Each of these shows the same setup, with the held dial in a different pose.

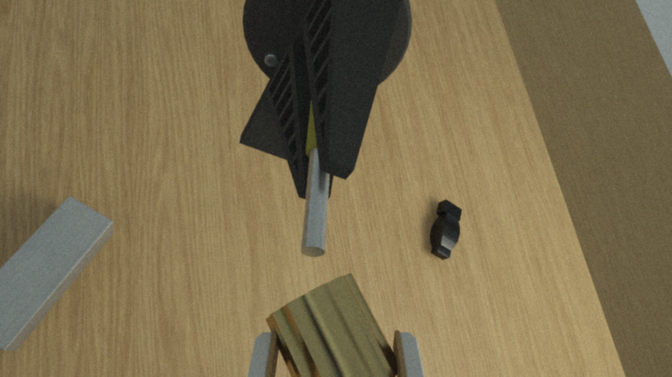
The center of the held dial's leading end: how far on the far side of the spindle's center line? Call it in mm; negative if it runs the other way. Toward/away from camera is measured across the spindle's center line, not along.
4.1
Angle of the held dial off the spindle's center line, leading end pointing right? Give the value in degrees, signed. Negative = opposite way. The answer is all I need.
-31
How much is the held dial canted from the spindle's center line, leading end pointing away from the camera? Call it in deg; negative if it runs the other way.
-14
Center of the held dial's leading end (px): [309, 296]
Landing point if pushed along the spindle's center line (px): [312, 260]
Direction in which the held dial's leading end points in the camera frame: [-0.47, -0.84, 0.28]

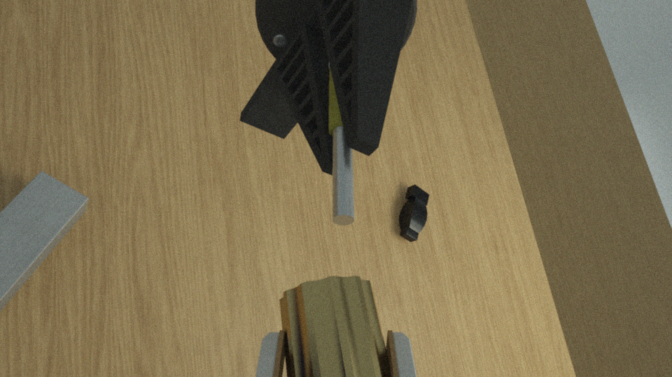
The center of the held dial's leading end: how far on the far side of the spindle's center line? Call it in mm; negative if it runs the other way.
2.0
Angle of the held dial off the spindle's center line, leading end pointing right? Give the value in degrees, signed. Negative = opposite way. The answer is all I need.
-10
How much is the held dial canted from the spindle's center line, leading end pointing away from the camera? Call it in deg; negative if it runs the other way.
-1
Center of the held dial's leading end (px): [325, 292]
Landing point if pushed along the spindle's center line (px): [326, 224]
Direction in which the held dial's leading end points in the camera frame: [-0.17, -0.84, 0.52]

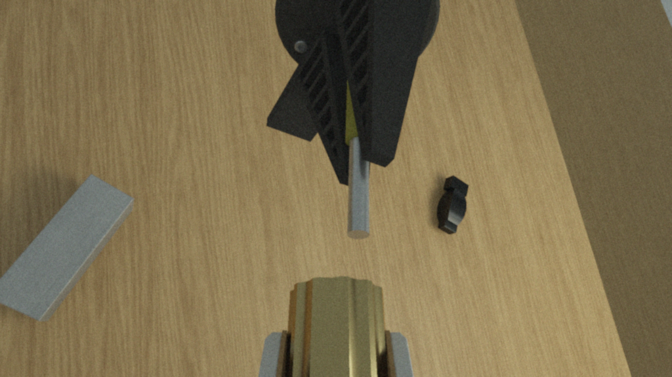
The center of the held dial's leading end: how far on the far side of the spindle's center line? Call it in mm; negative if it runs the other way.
0.0
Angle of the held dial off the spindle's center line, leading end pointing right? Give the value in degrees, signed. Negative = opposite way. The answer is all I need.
-2
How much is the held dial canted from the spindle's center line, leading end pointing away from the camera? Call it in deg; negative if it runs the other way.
2
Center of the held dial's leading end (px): [336, 292]
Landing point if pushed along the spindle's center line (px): [338, 234]
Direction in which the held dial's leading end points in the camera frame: [0.00, -0.84, 0.54]

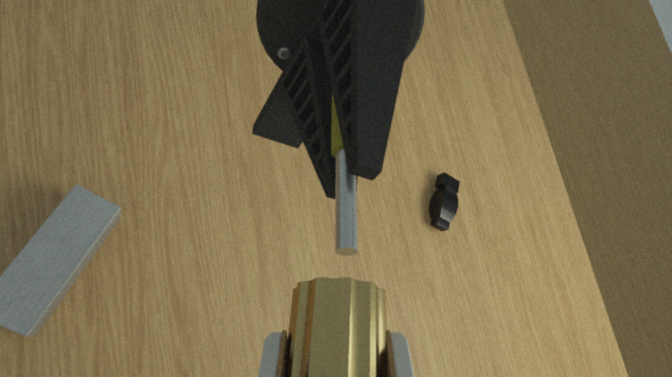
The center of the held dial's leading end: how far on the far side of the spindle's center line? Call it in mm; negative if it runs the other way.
0.1
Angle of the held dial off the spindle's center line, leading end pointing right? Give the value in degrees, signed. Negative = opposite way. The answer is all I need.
3
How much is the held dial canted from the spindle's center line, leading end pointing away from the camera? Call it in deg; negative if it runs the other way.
1
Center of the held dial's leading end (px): [339, 292]
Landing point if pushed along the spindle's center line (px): [339, 251]
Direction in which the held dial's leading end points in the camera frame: [0.05, -0.85, 0.52]
